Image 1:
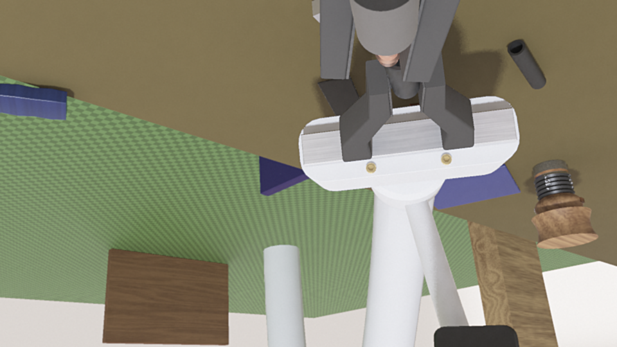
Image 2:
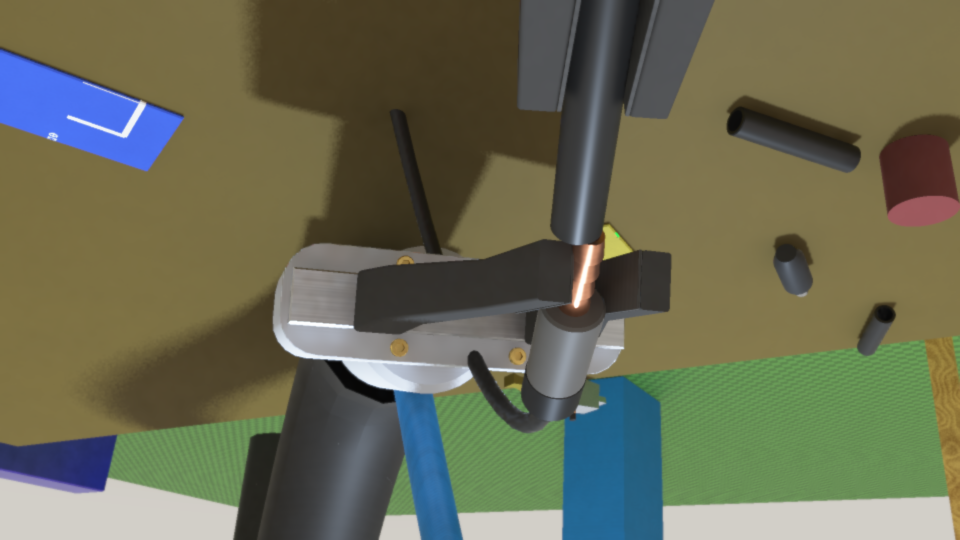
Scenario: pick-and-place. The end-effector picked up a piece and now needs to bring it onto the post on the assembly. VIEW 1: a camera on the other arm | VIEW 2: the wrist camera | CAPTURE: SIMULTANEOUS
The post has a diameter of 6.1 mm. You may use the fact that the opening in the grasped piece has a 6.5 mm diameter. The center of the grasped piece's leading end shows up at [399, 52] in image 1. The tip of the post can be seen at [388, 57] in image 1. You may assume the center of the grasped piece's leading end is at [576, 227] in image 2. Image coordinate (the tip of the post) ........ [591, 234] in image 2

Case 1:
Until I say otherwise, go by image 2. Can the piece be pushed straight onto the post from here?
Not yet. Tilt the piece's back end 4.2 degrees right and 4.0 degrees towards the camera, pivoting on its leading end. Move the piece 2.7 mm right. Then guide it straight on.
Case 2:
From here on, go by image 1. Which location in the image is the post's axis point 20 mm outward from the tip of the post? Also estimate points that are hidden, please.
[390, 80]
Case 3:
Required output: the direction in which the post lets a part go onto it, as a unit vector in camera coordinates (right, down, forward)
[-0.16, -0.10, -0.98]
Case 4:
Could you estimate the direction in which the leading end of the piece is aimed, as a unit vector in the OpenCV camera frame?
[-0.21, -0.01, -0.98]
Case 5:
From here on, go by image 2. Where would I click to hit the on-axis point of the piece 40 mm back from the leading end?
[604, 10]
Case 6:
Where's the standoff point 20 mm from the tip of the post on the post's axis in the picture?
[613, 146]
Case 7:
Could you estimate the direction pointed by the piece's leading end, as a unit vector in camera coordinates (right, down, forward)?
[-0.01, 0.69, 0.73]
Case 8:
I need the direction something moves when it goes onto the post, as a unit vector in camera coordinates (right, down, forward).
[-0.07, 0.62, 0.78]
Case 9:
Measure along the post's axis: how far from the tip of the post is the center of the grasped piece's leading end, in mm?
0.5 mm
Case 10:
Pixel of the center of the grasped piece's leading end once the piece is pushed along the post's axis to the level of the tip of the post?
[575, 229]
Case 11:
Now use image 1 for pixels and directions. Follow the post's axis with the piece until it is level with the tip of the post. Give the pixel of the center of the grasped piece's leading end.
[399, 52]
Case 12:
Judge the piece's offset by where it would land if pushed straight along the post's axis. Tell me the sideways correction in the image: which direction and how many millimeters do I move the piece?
Left, 2.5 mm
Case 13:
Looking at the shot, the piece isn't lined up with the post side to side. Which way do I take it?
Left
